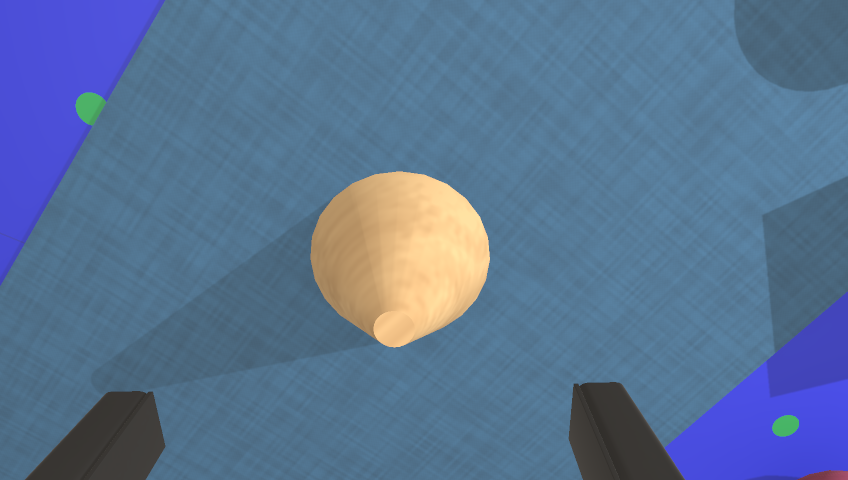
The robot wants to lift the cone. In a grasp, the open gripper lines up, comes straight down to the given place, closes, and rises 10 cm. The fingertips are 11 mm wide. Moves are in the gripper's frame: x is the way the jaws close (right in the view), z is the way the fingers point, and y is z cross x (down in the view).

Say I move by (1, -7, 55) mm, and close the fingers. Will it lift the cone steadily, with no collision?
No.

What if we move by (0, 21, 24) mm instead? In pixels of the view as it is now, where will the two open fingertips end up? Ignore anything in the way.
(227, 427) and (535, 422)

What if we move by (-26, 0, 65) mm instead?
(166, 260) and (411, 255)

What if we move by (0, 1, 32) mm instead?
(226, 321) and (532, 315)

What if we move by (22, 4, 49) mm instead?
(340, 300) and (610, 295)
